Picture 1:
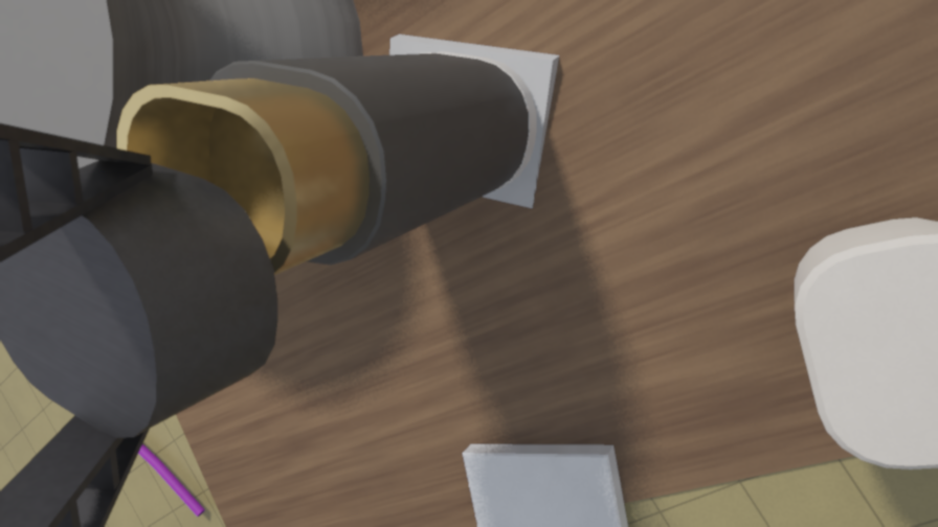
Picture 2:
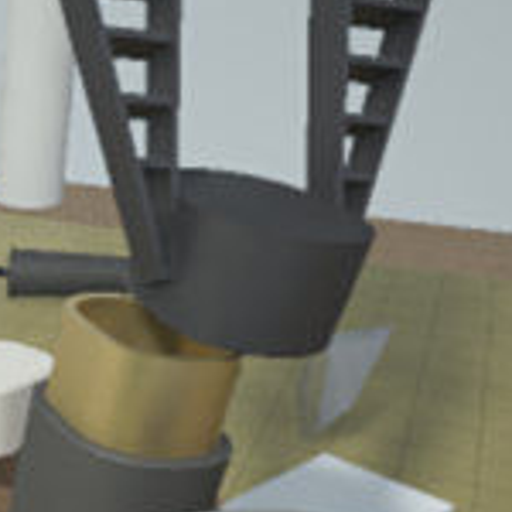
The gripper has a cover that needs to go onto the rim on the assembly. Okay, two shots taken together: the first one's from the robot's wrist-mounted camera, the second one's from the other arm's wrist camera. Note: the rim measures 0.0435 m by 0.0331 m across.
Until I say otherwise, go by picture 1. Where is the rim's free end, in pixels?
[201, 185]
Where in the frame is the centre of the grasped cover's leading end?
[184, 270]
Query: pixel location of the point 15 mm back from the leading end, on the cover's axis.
[105, 295]
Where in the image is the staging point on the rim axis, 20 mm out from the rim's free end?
[97, 210]
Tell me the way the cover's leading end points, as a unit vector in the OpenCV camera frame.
[0.51, -0.27, 0.81]
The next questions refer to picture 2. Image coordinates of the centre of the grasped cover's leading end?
[223, 310]
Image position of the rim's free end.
[152, 325]
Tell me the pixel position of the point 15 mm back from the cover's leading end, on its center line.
[247, 241]
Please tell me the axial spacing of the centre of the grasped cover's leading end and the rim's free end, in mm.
3.8 mm
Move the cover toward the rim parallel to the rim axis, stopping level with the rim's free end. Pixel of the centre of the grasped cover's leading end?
[218, 327]
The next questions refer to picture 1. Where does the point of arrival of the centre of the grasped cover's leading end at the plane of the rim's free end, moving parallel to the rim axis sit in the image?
[200, 264]
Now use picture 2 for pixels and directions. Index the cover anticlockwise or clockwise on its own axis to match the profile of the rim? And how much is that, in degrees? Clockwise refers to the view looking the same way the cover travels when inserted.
0°
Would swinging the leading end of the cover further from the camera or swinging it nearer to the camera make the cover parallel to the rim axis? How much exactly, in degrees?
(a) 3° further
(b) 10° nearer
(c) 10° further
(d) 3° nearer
d
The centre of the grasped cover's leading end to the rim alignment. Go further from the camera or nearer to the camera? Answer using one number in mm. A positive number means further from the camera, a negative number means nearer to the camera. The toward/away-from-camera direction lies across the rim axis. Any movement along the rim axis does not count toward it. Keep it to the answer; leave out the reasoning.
-8.0
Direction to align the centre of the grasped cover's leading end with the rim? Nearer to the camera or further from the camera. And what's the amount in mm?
nearer, 8.0 mm
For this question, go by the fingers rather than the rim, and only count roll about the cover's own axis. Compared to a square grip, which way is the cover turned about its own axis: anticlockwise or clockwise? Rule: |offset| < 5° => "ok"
ok
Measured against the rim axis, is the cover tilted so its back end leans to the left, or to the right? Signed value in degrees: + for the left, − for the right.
-2
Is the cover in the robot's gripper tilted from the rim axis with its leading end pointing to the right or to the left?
left
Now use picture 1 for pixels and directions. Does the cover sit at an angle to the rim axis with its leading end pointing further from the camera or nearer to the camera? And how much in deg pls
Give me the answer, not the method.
nearer, 4°
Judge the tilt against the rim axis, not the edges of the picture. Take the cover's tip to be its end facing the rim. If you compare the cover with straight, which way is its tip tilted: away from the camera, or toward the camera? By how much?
Toward the camera, 4 degrees
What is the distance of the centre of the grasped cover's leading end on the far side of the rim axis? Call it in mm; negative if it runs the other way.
7.8
